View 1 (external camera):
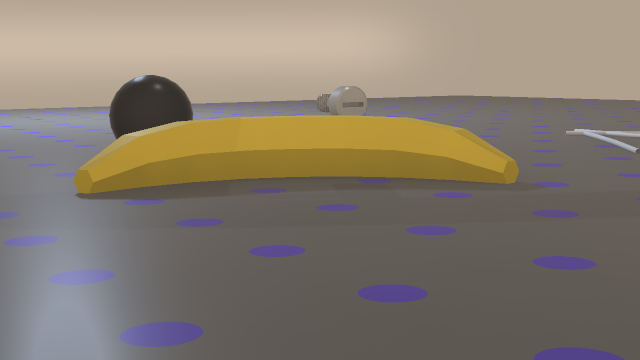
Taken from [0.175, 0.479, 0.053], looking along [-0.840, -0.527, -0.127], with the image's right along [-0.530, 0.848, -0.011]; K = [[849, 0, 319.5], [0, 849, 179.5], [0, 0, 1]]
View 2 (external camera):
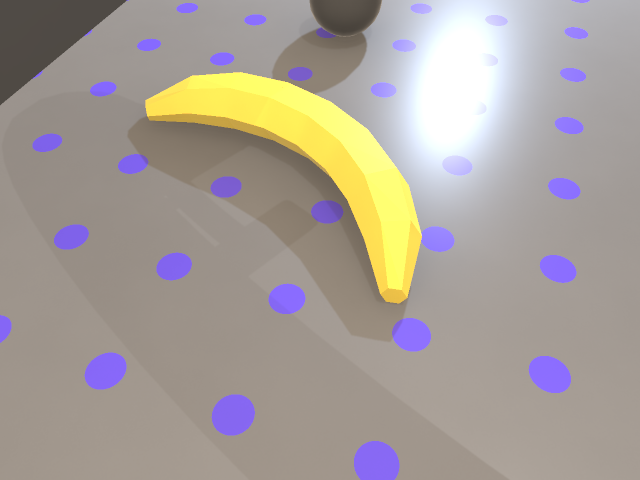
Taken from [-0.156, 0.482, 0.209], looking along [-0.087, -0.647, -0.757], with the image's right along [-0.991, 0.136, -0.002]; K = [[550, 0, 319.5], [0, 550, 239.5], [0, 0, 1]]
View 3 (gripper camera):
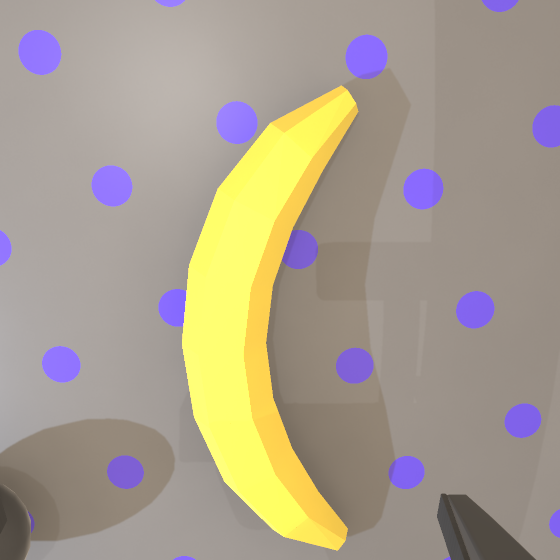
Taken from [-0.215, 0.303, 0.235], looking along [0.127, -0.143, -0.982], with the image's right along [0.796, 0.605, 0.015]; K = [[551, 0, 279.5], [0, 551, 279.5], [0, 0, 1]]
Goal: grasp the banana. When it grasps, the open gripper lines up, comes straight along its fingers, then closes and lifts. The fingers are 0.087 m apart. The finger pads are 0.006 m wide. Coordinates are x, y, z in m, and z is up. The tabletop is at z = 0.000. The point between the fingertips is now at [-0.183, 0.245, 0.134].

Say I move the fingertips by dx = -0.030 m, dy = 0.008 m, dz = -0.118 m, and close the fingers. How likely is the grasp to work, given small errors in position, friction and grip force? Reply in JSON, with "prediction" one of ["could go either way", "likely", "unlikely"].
{"prediction": "could go either way"}

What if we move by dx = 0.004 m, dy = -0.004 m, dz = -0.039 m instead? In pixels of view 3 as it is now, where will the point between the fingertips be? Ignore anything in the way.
[239, 439]

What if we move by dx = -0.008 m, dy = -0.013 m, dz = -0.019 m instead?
[170, 482]
